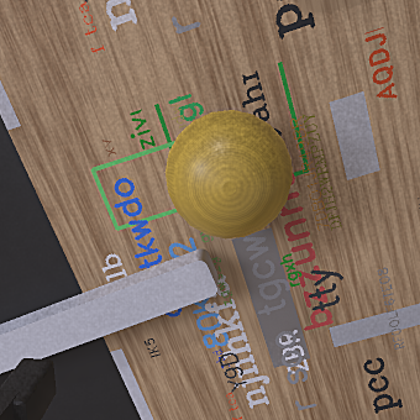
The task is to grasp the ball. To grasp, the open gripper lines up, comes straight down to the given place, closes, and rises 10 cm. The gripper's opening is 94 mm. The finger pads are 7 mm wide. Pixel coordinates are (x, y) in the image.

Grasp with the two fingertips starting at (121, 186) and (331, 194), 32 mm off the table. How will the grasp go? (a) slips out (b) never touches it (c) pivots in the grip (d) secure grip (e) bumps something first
d
